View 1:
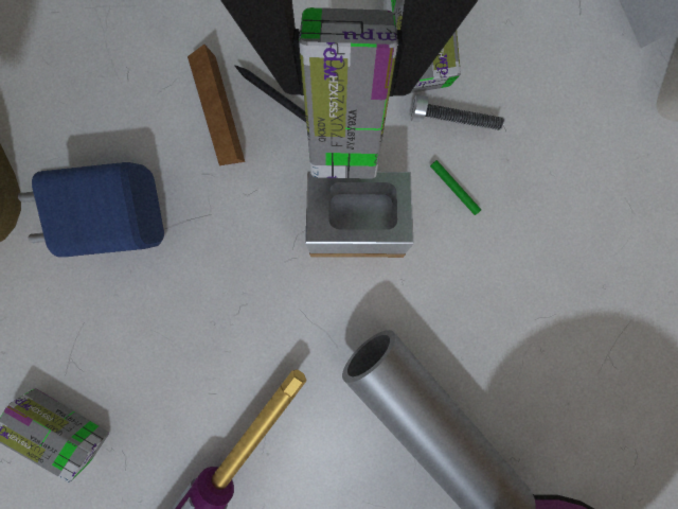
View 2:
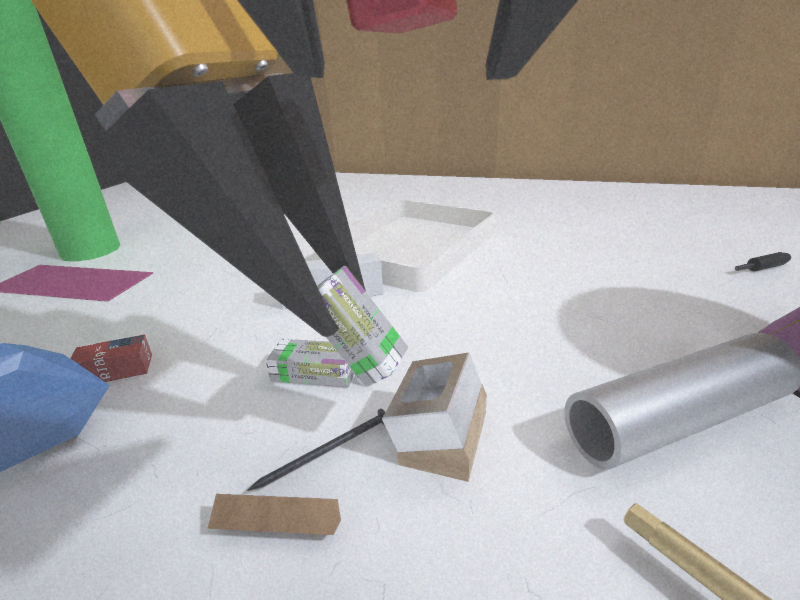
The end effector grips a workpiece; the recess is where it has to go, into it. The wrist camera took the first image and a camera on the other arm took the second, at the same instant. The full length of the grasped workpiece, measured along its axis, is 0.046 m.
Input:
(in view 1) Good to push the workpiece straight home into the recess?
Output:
Not yet. Swing the workpiece's back end 16° towards the camera, pivoting on its tip. Move the workpiece 8.6 mm right and 10.3 mm towards the camera. Then guide it straight in.
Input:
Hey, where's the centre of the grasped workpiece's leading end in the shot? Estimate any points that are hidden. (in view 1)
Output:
(343, 162)
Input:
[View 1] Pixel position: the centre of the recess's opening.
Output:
(363, 205)
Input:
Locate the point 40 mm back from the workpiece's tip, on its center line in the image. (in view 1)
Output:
(347, 50)
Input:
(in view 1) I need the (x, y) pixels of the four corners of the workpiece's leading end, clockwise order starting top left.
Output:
(314, 146), (373, 148), (375, 178), (312, 177)
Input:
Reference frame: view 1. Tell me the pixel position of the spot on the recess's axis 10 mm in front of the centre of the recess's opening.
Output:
(364, 196)
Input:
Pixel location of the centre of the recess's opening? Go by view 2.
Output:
(427, 381)
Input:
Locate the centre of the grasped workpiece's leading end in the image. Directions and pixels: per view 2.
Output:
(388, 366)
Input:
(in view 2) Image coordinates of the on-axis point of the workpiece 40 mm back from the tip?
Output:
(331, 294)
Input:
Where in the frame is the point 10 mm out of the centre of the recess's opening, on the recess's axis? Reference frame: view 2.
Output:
(419, 363)
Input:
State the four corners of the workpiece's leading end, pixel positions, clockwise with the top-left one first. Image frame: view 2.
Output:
(385, 358), (408, 346), (391, 375), (366, 387)
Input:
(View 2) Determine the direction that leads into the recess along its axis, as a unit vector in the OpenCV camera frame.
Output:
[0.37, 0.86, 0.34]
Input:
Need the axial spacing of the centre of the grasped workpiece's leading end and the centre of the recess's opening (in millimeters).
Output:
15.6 mm
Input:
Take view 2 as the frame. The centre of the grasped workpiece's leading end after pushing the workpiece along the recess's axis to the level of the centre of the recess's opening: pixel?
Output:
(401, 394)
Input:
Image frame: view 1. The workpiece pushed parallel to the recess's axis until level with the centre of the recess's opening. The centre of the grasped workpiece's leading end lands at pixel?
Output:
(343, 180)
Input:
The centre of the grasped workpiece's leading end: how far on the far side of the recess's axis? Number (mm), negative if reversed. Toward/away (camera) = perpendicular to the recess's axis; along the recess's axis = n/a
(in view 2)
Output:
-0.9
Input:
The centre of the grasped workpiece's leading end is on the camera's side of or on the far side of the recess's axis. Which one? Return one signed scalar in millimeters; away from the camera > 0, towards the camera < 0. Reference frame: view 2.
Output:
-0.9
